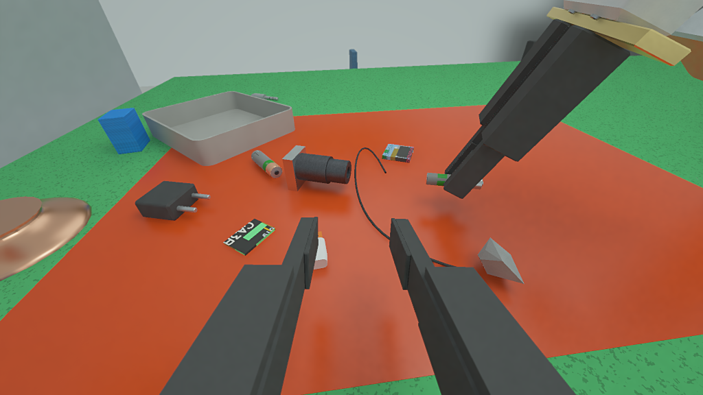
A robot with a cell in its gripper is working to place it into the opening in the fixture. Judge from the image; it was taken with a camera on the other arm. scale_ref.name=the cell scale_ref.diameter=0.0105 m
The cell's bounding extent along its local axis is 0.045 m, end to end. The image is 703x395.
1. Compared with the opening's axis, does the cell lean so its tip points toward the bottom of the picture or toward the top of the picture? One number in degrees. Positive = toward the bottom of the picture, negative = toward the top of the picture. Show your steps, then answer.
Tip at x=426, y=178
30 mm back along its center line: x=463, y=181
If it were straight, that would be at x=463, y=183
The difference has a component of 1.4 px toward the top of the picture
At about 1.19 px/mm, that's 1.4 / 1.19 = 1.2 mm
Its tail end leans asin(1.2 / 30) = 2° that way, so its tip points toward the bottom of the picture
Answer: +2

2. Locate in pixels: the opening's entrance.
x=348, y=172

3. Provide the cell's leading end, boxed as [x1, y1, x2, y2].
[425, 172, 427, 184]

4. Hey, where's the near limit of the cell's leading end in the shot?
x=426, y=178

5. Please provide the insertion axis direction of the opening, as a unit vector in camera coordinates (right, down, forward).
[-0.96, -0.14, 0.23]

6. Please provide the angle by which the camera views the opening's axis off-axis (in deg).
76

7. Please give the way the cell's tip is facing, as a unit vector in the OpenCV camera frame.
[-0.97, -0.10, 0.23]

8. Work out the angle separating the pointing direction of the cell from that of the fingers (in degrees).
65

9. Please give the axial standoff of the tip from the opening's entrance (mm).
71.4

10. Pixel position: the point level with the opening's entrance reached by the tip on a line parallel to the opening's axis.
x=347, y=168
